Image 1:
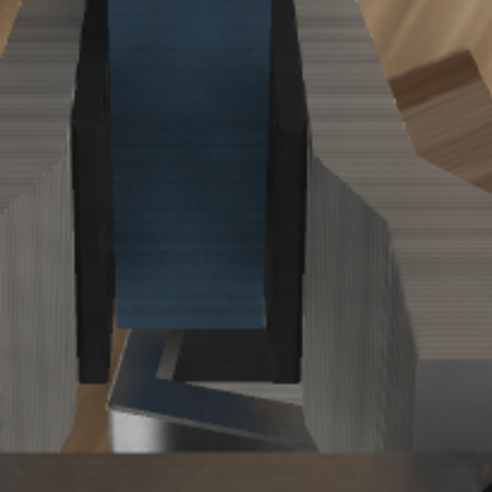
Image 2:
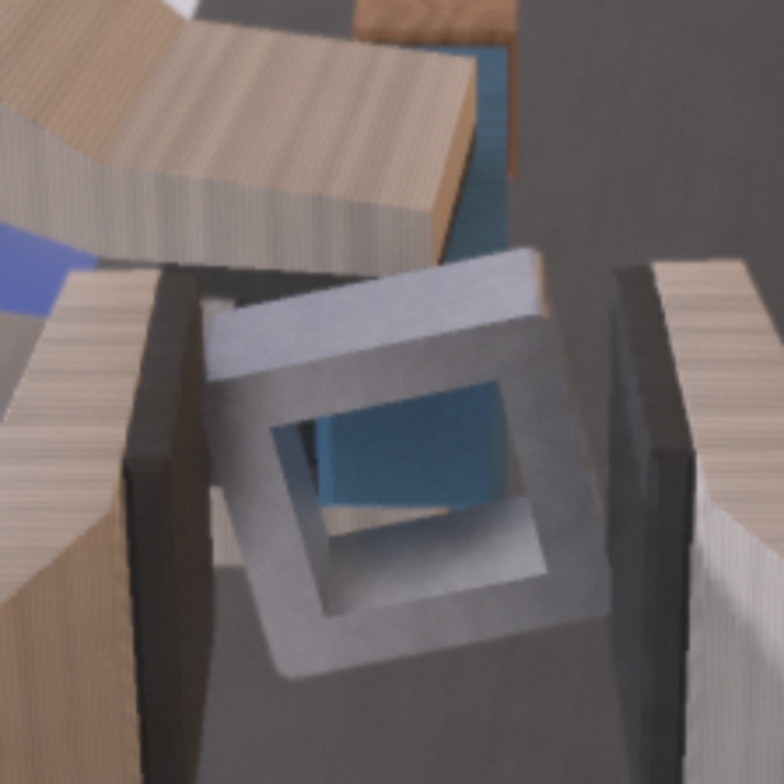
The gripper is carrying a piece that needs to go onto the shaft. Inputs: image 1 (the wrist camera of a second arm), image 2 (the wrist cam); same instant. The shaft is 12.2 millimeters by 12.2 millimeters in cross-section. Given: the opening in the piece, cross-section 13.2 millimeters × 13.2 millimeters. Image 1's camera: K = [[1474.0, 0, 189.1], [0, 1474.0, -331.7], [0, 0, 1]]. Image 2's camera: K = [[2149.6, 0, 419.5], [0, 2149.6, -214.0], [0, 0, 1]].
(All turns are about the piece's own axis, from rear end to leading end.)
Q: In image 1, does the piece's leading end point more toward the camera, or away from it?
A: Toward
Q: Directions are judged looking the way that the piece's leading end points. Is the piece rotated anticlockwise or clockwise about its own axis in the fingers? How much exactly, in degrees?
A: 12 degrees anticlockwise
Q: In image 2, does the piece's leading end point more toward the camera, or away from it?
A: Away
